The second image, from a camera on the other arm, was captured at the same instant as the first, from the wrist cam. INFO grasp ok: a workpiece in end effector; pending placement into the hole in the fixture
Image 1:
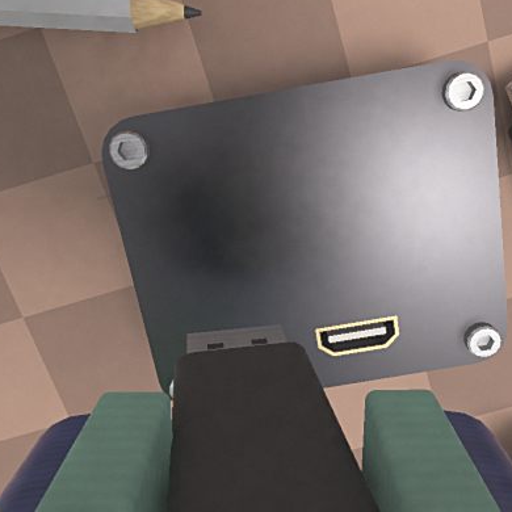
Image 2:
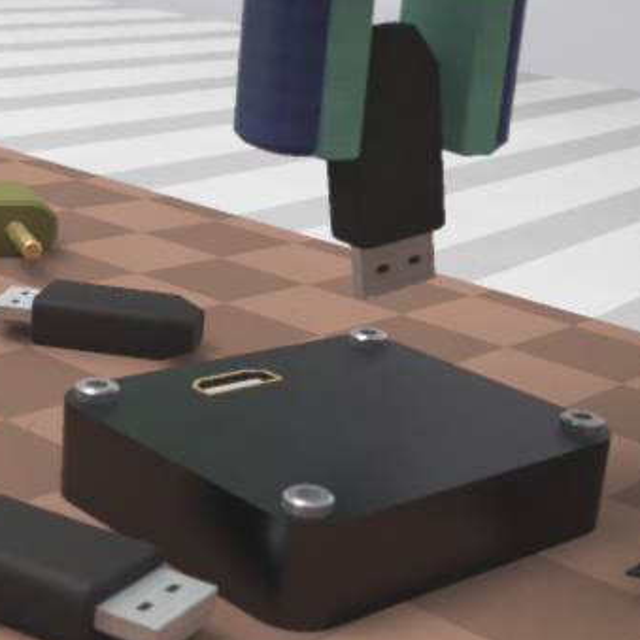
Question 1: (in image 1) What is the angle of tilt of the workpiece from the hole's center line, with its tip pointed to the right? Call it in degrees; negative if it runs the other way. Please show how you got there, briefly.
Tip at (234, 341)
20 mm back along its center line: (254, 442)
If it were straight, that would be at (220, 441)
The difference has a component of 32.3 px to the right
At about 9.32 px/mm, that's 32.3 / 9.32 = 3.5 mm
Its rear end leans asin(3.5 / 20) = 10° that way, so its tip points to the left
Answer: -10

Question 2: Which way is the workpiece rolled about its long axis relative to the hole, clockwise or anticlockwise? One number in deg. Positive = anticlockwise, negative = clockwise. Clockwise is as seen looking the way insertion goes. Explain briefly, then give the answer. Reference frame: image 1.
Across its tip, its midline runs from (187, 346) to (280, 336)
Matched to the hole, that would run from (188, 353) to (279, 330)
So it's rolled about 10° clockwise
Answer: -10

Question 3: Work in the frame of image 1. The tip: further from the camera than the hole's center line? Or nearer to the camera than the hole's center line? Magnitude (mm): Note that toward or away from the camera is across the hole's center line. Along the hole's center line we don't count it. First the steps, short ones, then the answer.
Image 1: tip at (234, 341), hole at (358, 337)
Image 2: tip at (391, 286), hole at (234, 380)
Let g be the gap along the axis, d the offset away from image 1's camera, and s the offset to the right in image 1
s ≈ -20.8 mm
In image 1 it looks -5.3 mm out along the axis: 0.53 g + 0.83 d + 0.19 s = -5.3
In image 2 it looks 17.0 mm out along the axis: 0.94 g + 0.25 d - 0.21 s = 17.0
Solving: g = 16.7 mm, d = -12.3 mm
Answer: 12.3 mm nearer

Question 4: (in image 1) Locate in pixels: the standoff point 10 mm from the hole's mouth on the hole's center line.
(369, 367)

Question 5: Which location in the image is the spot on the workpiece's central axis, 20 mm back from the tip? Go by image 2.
(385, 164)

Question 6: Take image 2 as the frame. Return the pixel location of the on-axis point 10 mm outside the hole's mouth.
(239, 321)

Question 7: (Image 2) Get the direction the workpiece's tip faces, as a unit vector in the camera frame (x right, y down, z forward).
[0.07, 0.92, 0.38]

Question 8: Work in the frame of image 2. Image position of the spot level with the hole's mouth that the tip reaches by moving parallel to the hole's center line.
(380, 384)

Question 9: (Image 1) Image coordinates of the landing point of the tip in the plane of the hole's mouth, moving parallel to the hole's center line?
(241, 294)

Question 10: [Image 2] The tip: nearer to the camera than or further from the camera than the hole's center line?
further

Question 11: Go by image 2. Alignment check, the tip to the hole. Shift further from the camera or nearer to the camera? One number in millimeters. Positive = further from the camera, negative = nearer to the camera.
-5.4
